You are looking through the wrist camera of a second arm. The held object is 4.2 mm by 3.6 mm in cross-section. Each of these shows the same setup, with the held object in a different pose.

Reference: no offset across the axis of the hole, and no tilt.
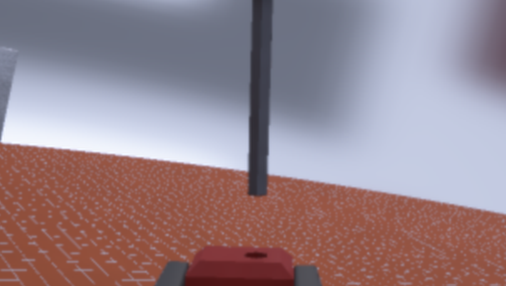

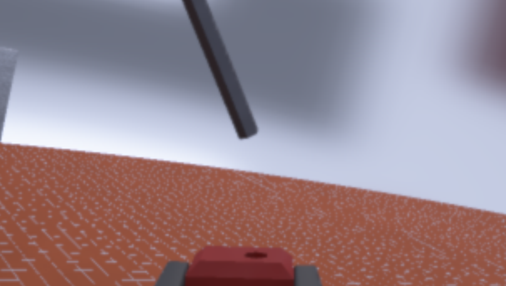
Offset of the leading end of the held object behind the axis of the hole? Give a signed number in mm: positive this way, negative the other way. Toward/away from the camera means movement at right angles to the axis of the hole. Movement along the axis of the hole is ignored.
-1

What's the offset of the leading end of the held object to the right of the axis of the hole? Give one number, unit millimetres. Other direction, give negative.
-2

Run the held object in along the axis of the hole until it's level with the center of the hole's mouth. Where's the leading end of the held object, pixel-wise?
[246, 256]

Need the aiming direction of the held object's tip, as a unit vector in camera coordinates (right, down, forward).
[0.34, 0.81, 0.48]

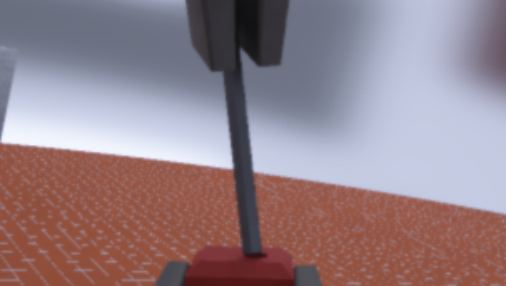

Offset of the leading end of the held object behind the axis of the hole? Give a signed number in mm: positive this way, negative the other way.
-1

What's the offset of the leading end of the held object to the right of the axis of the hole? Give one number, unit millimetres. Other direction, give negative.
-1

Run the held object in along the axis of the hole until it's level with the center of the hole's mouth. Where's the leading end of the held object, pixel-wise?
[252, 256]

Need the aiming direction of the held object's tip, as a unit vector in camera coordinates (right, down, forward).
[0.11, 0.99, 0.13]

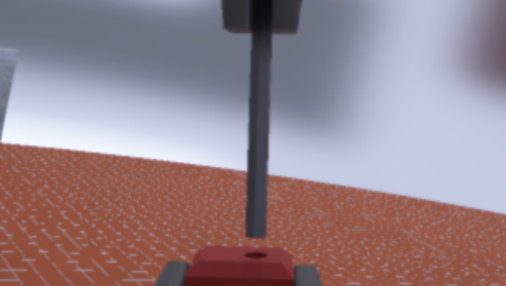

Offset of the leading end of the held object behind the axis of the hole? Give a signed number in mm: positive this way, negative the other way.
-2

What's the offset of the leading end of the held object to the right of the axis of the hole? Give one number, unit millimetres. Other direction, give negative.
0

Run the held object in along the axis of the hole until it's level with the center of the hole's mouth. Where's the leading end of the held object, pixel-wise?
[255, 258]

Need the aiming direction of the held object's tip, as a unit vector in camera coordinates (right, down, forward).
[-0.03, 0.98, 0.20]

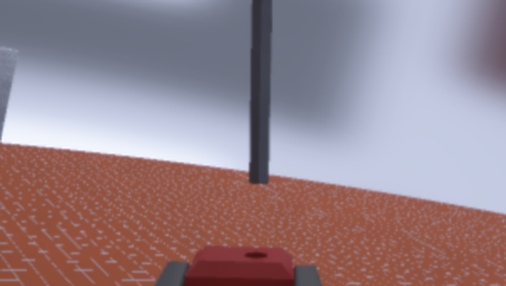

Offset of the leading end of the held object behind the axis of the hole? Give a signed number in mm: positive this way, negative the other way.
0

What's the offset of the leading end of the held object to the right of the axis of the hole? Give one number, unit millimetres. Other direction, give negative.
0

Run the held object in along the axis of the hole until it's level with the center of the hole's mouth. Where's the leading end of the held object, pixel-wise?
[257, 255]

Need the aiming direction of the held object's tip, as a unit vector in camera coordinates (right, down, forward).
[-0.02, 0.94, 0.34]
